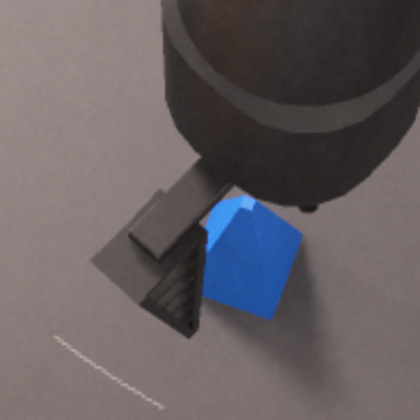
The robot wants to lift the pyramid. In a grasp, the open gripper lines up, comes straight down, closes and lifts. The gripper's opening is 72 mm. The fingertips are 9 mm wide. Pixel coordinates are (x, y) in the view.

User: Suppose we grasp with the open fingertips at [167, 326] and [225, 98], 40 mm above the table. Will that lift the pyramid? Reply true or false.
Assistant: false
